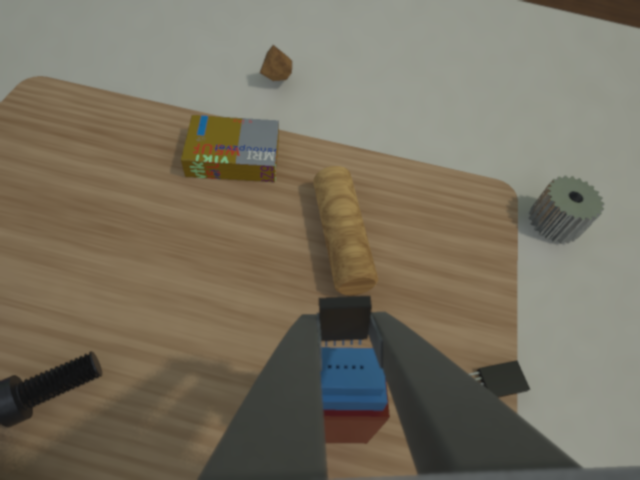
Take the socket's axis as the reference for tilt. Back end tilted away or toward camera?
toward
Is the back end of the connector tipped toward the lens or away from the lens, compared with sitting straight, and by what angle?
Toward the lens, 2°
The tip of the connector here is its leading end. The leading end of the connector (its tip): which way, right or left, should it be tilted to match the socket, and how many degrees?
Left, 5°
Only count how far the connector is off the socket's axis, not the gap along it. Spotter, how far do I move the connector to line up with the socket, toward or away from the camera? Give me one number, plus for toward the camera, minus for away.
+3 mm
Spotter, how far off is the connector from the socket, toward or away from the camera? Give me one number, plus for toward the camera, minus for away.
-3 mm
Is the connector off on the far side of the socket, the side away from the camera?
Yes
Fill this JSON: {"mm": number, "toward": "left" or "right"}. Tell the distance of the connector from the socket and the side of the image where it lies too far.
{"mm": 3, "toward": "left"}
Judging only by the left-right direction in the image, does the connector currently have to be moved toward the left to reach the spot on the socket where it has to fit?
No
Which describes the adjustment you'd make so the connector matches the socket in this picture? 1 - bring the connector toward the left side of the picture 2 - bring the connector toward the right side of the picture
2
